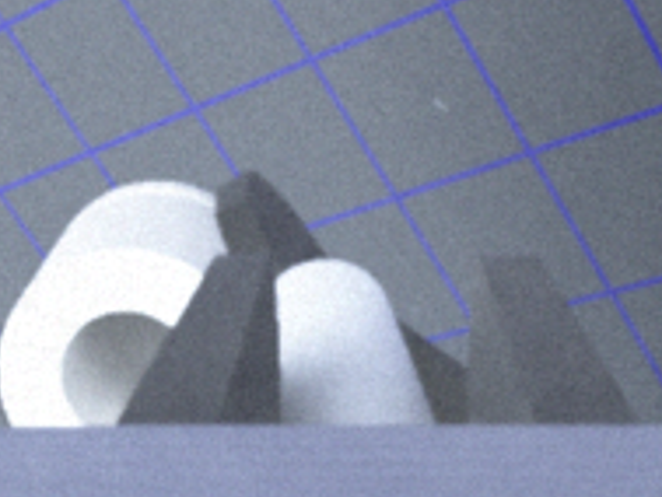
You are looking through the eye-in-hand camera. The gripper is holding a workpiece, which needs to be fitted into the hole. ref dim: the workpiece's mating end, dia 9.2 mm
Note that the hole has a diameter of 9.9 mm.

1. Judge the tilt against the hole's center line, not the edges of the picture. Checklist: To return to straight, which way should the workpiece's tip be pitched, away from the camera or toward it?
The tip should be pitched 2° away from the camera.
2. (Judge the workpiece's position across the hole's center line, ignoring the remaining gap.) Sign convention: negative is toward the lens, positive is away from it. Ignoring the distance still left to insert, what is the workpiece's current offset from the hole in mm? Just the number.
-8.4
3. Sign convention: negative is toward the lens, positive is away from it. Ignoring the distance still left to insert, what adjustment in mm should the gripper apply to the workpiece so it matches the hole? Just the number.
8.4
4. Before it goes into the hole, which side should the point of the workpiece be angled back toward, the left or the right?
It should be angled back toward the right.
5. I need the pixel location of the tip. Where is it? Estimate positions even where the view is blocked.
[323, 324]
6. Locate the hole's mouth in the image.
[127, 376]
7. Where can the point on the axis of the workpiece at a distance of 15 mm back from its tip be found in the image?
[349, 410]
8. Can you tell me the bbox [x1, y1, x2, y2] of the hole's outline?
[58, 309, 196, 441]
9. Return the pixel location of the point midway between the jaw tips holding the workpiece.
[374, 407]
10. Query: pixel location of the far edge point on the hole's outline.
[112, 439]
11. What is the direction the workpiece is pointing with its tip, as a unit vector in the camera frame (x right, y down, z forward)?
[-0.04, -0.40, 0.92]
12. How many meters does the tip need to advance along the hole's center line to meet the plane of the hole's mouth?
0.0036 m
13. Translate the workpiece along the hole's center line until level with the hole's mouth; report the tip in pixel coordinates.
[325, 309]
